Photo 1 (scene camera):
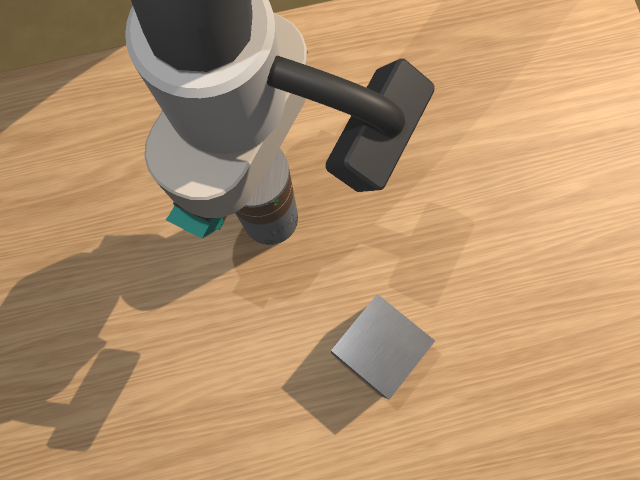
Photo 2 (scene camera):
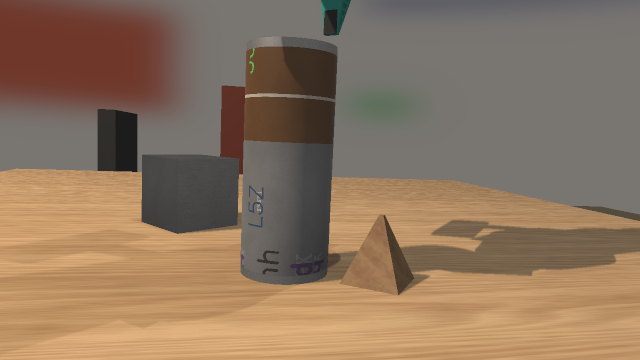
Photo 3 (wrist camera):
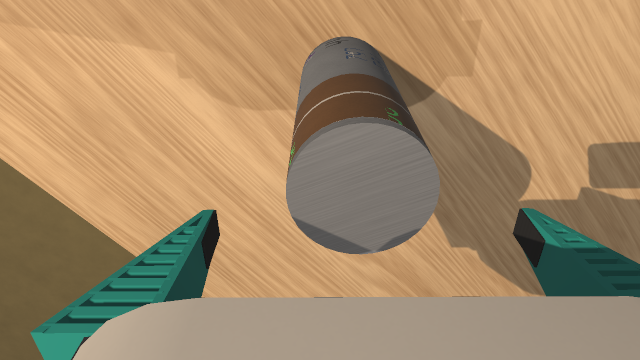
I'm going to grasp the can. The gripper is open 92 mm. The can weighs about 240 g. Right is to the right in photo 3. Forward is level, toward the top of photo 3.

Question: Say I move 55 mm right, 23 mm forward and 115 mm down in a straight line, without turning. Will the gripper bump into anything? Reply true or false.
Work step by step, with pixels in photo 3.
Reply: Path of the gripper's tip: (366, 221) to (454, 55)
Height above the table: 151 mm to 36 mm
After 48 mm, a finger hits the can at (288, 170).
Answer: true
